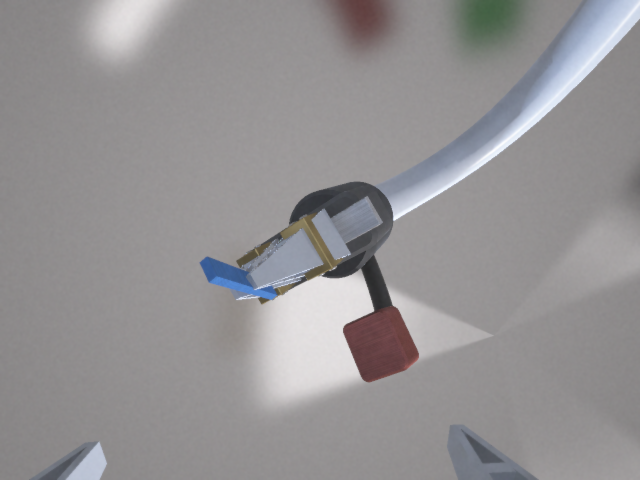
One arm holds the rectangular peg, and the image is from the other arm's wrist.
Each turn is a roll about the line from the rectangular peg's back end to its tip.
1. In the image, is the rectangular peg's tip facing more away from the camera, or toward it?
Toward

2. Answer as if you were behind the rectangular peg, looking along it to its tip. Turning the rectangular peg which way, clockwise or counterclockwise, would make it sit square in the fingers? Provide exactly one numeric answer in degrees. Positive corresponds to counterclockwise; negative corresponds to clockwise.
+18

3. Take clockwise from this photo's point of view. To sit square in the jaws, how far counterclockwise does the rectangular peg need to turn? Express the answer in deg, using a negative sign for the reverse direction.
-18

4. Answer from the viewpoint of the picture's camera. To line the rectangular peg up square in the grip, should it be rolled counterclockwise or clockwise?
Clockwise

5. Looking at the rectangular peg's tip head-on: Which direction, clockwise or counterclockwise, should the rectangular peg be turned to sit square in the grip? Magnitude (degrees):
Clockwise, 18°
